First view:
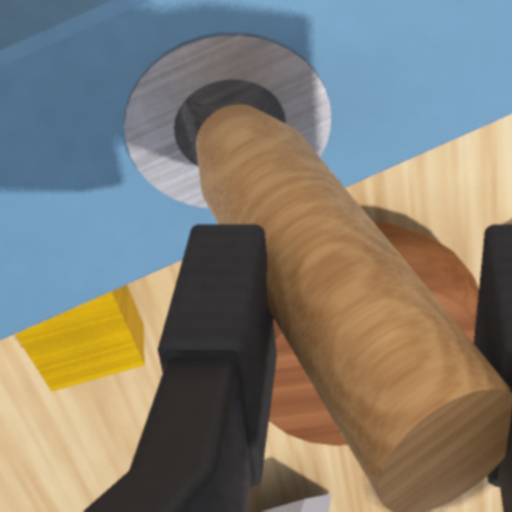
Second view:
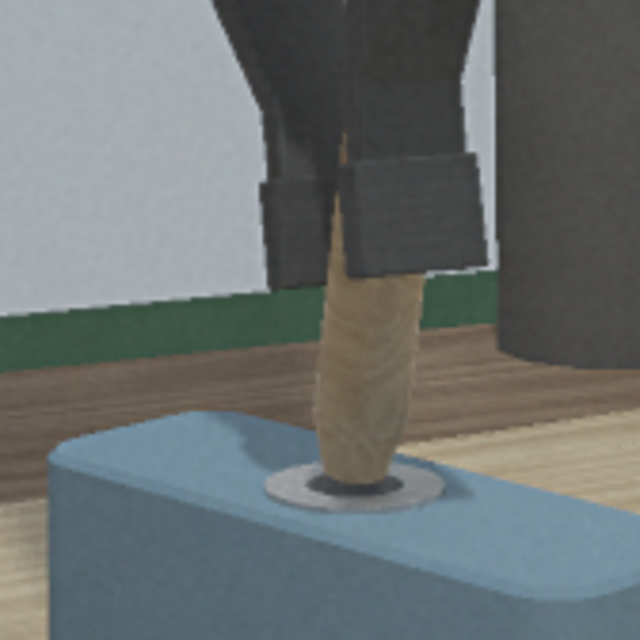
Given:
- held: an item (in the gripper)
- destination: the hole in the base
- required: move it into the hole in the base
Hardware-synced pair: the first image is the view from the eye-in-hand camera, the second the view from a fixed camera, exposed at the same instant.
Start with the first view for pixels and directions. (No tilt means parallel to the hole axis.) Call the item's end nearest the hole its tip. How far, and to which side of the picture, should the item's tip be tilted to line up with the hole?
14° to the right
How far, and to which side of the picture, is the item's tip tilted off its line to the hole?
14° to the left
